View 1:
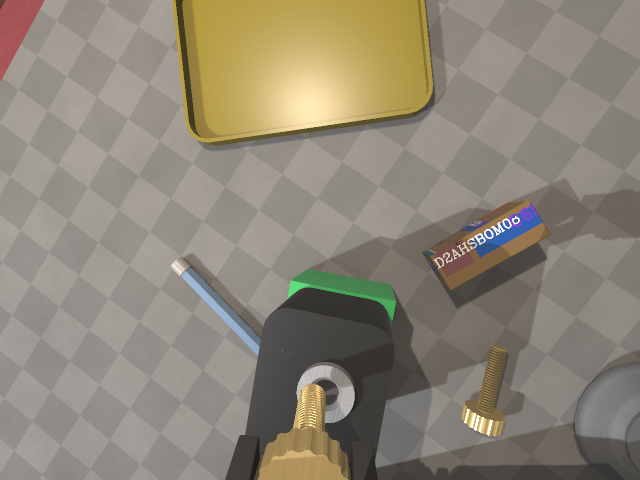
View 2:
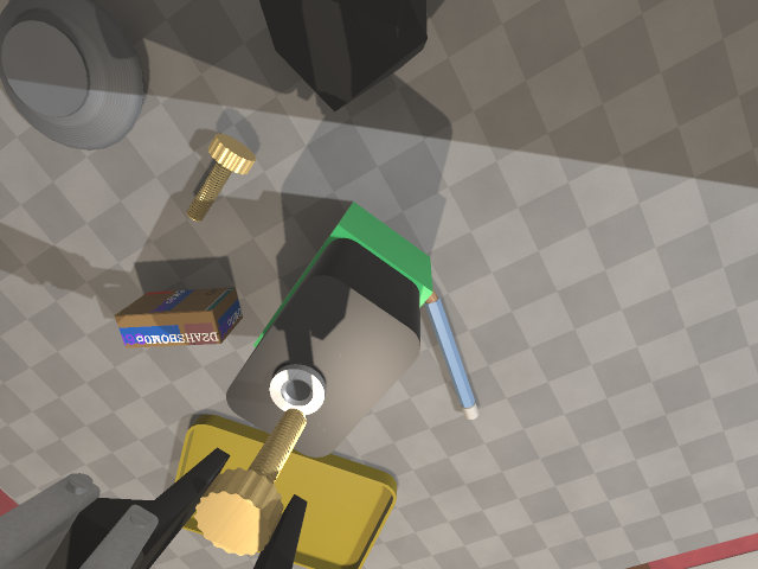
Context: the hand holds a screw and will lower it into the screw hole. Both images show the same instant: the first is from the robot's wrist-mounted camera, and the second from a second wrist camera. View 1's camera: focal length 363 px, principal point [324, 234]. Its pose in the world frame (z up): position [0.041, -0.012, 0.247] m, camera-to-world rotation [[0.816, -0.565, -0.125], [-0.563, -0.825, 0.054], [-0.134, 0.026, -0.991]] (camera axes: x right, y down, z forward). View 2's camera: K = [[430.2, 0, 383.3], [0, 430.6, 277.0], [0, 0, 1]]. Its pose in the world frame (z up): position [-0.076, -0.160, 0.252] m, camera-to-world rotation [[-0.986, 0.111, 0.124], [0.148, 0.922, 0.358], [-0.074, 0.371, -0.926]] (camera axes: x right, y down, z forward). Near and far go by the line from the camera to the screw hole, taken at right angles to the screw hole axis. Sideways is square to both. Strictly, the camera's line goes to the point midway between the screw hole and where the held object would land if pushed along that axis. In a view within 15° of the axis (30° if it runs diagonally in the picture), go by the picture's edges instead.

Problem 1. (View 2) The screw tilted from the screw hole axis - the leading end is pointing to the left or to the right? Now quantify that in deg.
7 deg right
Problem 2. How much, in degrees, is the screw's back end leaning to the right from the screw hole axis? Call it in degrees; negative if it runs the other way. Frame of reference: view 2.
-7
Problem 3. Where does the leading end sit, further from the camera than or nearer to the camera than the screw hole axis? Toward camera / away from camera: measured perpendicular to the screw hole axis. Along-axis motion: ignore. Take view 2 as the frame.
further
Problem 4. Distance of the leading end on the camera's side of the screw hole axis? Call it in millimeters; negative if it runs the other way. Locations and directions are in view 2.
-4.0
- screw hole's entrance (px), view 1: [325, 394]
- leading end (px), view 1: [312, 396]
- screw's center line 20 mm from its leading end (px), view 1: [309, 426]
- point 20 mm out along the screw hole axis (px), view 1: [317, 421]
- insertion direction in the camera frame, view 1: [0.13, -0.03, 0.99]
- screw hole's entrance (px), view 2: [296, 392]
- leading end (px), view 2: [295, 418]
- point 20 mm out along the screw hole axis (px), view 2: [283, 425]
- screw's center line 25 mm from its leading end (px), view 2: [268, 462]
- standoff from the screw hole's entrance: 9.8 mm
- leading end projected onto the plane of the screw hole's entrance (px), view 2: [301, 402]
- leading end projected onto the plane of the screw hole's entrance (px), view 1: [316, 384]
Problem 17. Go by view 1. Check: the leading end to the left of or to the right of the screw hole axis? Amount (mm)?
4.5 mm left
